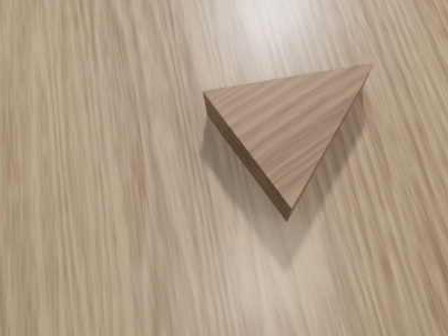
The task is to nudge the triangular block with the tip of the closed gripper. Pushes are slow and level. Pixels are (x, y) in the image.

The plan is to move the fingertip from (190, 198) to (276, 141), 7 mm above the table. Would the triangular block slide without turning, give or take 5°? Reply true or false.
true
